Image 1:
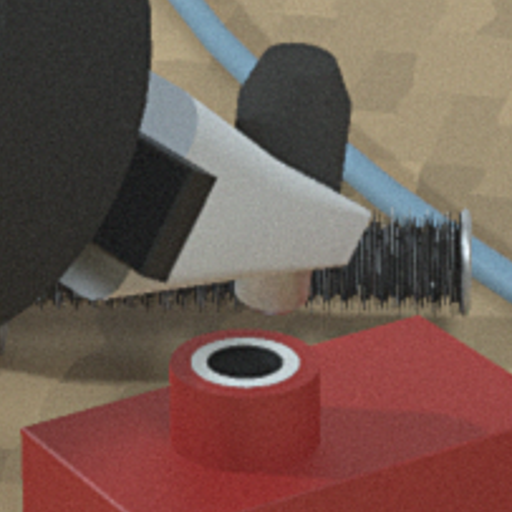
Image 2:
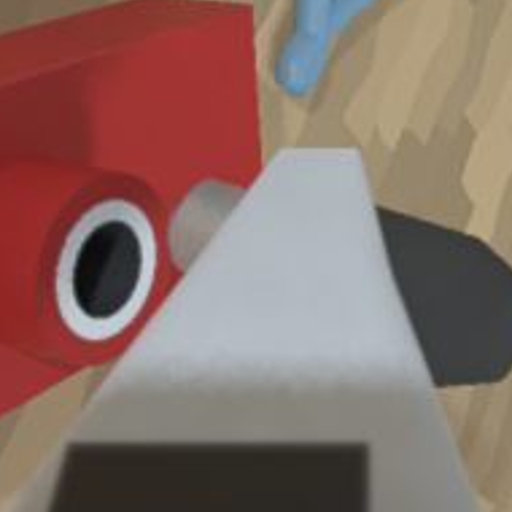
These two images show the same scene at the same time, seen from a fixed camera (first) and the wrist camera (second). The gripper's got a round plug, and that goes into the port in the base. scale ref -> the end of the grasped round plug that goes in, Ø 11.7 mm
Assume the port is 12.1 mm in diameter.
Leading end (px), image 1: (270, 301)
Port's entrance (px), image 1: (245, 362)
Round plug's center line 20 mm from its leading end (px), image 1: (283, 191)
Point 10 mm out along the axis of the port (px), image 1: (245, 304)
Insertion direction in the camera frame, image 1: [0.02, 0.92, 0.39]
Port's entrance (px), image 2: (108, 269)
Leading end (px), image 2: (189, 222)
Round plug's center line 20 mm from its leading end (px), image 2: (330, 270)
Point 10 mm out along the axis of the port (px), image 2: (173, 285)
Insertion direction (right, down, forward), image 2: [-0.86, -0.15, 0.48]
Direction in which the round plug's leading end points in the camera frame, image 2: [-0.87, -0.27, 0.41]
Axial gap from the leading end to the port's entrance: 6.6 mm
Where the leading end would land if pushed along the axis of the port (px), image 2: (147, 213)
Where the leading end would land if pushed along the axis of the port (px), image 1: (269, 339)
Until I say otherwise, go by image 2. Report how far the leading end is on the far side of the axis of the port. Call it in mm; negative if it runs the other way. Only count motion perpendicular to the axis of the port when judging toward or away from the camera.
4.5
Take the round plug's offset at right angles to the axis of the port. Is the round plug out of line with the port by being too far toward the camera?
No
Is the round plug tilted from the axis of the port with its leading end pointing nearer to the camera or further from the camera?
Nearer
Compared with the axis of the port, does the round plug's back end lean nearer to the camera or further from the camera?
Further
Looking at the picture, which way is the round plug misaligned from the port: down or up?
Up
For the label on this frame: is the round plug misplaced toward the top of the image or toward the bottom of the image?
Top
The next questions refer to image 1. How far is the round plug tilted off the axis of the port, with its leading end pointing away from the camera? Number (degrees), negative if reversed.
5
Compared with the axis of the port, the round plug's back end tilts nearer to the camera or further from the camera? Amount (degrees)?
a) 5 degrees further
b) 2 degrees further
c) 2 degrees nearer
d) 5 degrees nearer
d
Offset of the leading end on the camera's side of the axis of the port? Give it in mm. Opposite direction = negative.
-8.1
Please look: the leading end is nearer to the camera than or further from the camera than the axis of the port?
Further
